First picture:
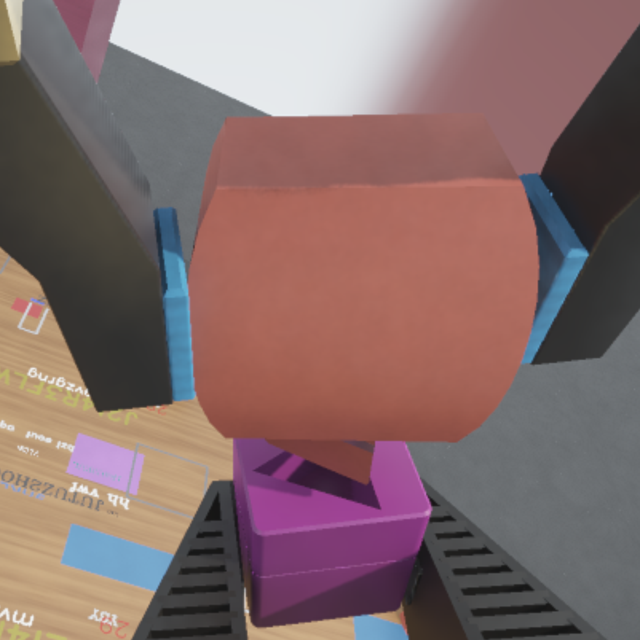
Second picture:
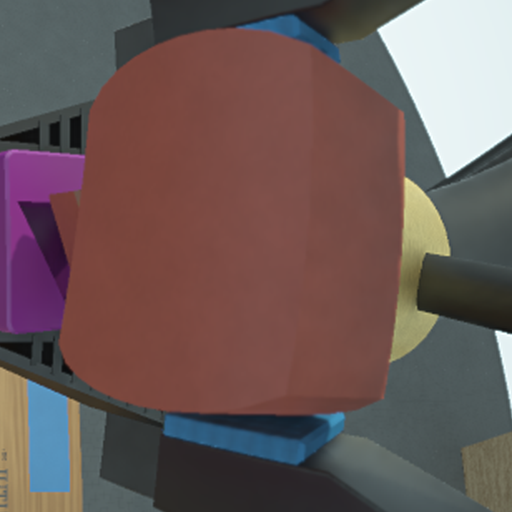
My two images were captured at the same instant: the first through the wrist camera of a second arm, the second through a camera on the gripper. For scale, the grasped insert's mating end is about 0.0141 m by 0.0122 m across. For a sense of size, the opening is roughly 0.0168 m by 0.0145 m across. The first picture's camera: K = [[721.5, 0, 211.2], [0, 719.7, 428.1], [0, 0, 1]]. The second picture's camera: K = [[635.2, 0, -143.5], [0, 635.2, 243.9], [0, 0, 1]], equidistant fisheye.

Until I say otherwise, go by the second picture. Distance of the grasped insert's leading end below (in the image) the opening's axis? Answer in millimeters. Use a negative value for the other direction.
-0.2
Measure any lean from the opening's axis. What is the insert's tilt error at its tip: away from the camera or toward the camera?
The tip is off by 4.2° away from the camera.
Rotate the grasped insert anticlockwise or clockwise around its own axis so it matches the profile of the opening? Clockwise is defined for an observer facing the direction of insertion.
anticlockwise
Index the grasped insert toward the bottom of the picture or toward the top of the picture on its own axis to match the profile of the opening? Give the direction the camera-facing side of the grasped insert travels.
down
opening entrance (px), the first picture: (326, 462)
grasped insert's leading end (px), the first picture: (330, 444)
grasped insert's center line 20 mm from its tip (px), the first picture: (343, 311)
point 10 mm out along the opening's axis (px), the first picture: (333, 408)
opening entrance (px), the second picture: (71, 241)
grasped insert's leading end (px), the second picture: (89, 239)
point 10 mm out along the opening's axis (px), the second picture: (126, 240)
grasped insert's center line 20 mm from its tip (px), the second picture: (208, 237)
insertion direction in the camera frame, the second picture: [-0.34, 0.01, 0.94]
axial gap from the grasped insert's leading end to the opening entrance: 3.4 mm
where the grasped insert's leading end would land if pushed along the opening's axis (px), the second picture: (71, 239)
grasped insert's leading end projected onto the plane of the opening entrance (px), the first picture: (327, 462)
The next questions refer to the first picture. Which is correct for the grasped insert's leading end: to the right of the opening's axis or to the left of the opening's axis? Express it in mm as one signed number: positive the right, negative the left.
0.1
